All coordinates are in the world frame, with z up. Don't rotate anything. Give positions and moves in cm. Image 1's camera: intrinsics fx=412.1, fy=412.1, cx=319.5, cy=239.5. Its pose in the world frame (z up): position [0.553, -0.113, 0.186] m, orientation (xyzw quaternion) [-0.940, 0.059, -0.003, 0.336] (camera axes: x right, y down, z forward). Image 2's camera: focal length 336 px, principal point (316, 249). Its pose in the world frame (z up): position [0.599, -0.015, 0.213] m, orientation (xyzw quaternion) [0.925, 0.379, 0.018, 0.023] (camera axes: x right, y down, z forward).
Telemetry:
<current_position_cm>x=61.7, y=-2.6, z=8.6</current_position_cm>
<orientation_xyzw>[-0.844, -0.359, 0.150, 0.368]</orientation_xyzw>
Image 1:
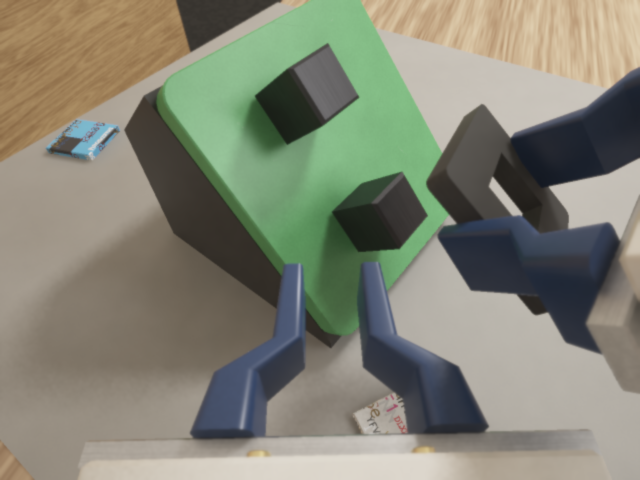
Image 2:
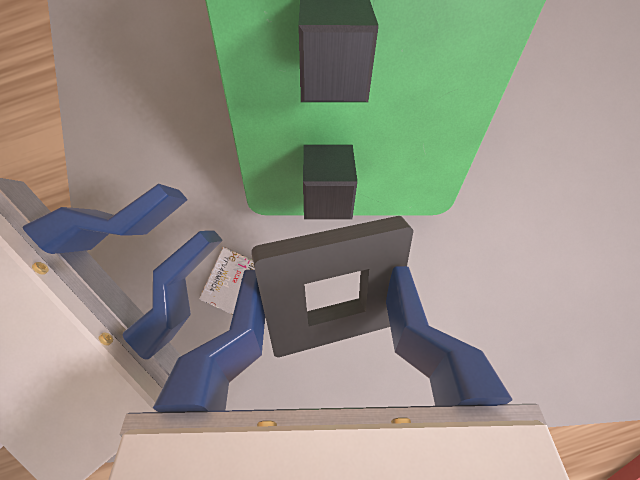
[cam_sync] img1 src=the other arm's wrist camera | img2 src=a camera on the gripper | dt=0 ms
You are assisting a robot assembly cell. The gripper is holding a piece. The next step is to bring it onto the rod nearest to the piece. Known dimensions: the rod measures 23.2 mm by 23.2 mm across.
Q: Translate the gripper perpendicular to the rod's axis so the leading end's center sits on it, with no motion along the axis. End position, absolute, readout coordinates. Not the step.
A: x=61.5, y=-2.3, z=9.0

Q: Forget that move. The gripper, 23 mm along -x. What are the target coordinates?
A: x=59.4, y=-2.6, z=8.6
